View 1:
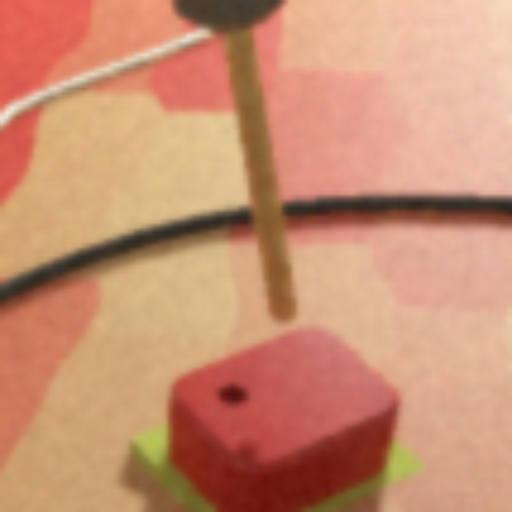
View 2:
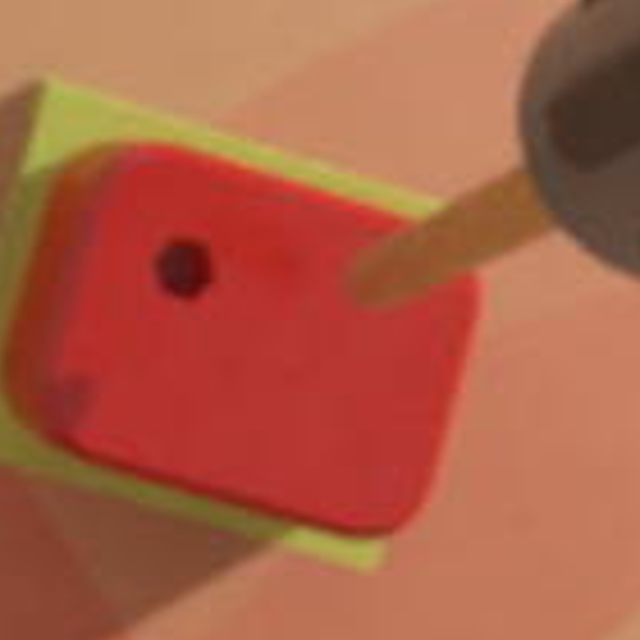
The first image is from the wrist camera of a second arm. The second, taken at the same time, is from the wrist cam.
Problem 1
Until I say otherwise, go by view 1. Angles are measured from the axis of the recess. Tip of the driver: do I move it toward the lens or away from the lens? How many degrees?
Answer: Away from the lens, 3°
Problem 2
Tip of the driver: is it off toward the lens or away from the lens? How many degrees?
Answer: Toward the lens, 3°
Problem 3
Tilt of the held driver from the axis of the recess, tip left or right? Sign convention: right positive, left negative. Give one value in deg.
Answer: 12
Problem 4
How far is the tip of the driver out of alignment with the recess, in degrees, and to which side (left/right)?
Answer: 12 degrees, right
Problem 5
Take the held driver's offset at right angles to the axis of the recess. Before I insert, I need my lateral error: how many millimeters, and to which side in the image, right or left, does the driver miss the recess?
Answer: 7.7 mm, right
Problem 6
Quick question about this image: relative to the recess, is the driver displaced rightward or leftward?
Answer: It's displaced rightward.
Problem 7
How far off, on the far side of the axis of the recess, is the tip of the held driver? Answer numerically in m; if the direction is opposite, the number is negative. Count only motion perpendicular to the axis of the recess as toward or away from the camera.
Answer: 0.0107
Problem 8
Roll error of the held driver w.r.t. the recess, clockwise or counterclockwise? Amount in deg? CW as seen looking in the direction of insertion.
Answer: Counterclockwise, 18°
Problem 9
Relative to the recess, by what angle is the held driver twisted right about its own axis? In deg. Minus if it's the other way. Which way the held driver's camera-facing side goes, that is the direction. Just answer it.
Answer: 18
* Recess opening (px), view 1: (233, 394)
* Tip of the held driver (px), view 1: (284, 317)
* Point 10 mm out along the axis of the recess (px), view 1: (236, 352)
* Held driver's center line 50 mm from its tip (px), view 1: (243, 66)
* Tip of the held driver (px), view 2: (370, 282)
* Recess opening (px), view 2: (184, 269)
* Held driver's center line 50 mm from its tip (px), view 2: (594, 168)
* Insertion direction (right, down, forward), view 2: [-0.17, 0.06, 0.98]
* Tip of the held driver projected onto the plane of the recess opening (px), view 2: (327, 275)
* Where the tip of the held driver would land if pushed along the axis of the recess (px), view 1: (279, 361)
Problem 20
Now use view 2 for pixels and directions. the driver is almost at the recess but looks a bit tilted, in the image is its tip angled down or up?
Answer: its tip is angled down.
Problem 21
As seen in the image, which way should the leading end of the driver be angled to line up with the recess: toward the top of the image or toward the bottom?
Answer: top
